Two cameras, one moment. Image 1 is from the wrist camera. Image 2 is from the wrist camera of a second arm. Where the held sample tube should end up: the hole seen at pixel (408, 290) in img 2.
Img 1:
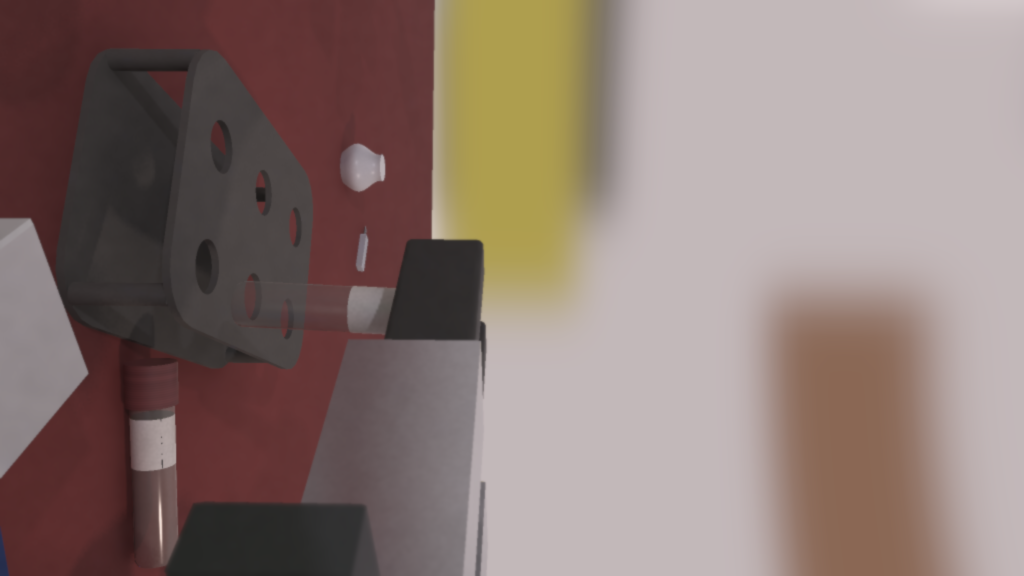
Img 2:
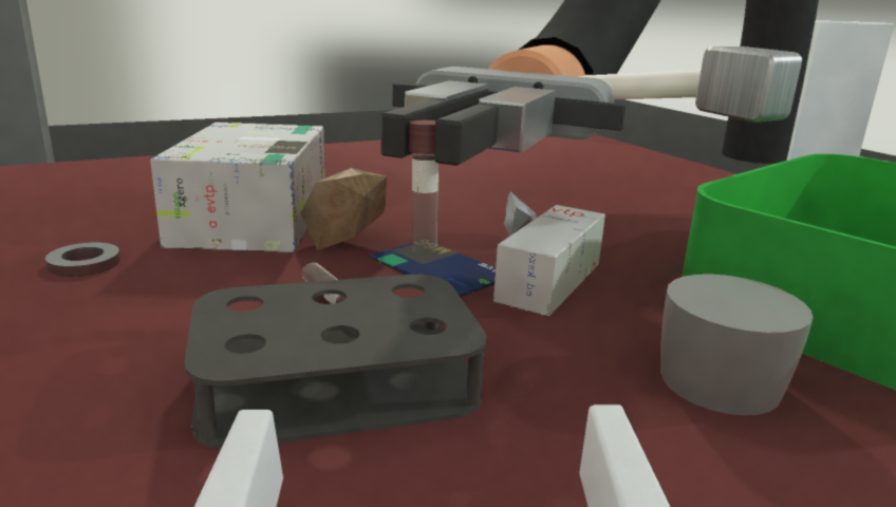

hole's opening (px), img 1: (207, 266)
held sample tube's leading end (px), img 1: (239, 303)
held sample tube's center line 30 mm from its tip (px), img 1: (376, 310)
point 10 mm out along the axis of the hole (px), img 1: (250, 267)
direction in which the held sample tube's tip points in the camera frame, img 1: [-1.00, -0.05, 0.01]
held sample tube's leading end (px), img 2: (424, 250)
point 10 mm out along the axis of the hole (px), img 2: (408, 266)
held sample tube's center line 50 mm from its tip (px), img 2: (425, 123)
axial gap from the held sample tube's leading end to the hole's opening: 11.8 mm
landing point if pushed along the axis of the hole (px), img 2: (423, 278)
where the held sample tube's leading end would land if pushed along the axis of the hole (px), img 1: (185, 302)

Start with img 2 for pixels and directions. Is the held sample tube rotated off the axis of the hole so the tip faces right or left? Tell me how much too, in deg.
right, 1.2 degrees

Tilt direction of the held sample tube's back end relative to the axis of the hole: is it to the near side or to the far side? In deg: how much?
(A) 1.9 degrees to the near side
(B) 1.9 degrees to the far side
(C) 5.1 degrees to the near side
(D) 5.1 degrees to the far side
B

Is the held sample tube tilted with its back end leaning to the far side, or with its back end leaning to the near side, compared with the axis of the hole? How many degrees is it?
far side, 1.9 degrees

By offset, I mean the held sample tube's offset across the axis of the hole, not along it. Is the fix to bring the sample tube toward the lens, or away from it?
Toward the lens, 12.5 mm.

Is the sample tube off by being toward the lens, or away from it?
Away from the lens, 12.5 mm.

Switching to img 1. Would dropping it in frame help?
No

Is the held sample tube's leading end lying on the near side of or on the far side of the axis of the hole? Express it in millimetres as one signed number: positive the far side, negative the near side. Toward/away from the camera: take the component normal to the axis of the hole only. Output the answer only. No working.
-11.1

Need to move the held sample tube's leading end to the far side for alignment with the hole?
yes
